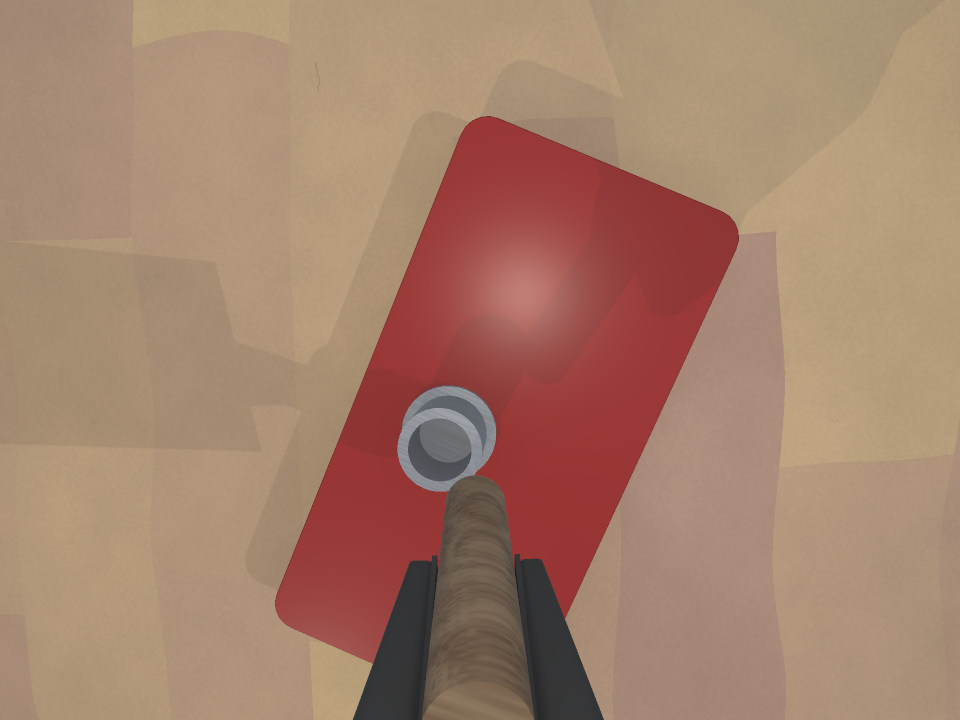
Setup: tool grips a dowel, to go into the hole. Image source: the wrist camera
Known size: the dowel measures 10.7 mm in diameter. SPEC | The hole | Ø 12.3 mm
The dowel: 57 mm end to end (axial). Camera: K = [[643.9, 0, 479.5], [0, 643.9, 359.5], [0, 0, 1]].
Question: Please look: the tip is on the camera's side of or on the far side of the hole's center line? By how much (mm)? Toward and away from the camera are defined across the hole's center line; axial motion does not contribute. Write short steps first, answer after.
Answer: Tip at x=475, y=503, hole at x=439, y=450
Gap along the axis ≈ 7.2 mm
Pushed straight in, it lands at x=478, y=491
Its miss has a component of 25.7 px away from the camera
Scale that way ≈ 5.09 px/mm
Offset = 25.7 / 5.09 = 5.0 mm
Final answer: 5.0 mm to the far side
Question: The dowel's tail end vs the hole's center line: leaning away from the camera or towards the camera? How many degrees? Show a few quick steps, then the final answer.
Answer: If it were straight, the dowel would be seen about 19° from end-on
It's seen about 21° from end-on
Its tail end leans 21 - 19 = 2° away from the camera, so its tip points towards the camera
Final answer: 2° away
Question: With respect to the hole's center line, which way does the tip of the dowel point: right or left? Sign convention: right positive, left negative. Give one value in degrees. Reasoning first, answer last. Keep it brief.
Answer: Tip at x=475, y=503
50 mm back along its center line: x=477, y=683
If it were straight, that would be at x=439, y=660
The difference has a component of 43.7 px right
At about 9.72 px/mm, that's 43.7 / 9.72 = 4.5 mm
Its tail end leans asin(4.5 / 50) = 5° that way, so its tip points left
Final answer: -5
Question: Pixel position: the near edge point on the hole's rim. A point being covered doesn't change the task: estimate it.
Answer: x=450, y=420
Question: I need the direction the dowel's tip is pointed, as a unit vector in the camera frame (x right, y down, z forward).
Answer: [-0.01, -0.15, 0.99]
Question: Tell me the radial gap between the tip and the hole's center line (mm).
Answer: 10.9
